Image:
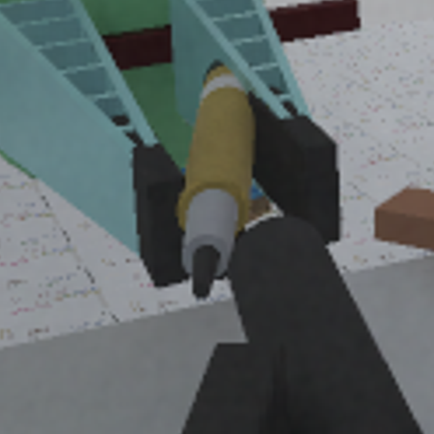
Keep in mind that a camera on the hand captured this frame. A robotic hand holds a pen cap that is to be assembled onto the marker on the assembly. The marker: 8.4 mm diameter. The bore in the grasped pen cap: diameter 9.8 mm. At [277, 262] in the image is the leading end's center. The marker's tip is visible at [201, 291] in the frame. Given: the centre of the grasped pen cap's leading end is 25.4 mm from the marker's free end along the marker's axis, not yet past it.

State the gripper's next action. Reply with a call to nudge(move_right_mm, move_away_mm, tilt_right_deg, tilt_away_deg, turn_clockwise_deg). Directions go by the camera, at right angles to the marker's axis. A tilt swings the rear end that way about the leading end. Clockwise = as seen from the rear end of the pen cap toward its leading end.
nudge(-9.6, 18.7, -11, 2, 0)
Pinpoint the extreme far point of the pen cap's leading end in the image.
[273, 309]
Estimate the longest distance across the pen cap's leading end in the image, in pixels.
104
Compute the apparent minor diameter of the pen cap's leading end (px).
89
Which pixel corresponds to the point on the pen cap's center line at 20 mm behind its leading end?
[312, 350]
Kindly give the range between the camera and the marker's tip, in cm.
17.3 cm
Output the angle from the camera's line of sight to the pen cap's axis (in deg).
28.7
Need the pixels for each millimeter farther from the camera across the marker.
6.3
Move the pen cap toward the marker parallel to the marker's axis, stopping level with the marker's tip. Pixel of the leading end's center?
[278, 174]
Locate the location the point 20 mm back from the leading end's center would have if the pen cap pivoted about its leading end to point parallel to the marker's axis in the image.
[275, 358]
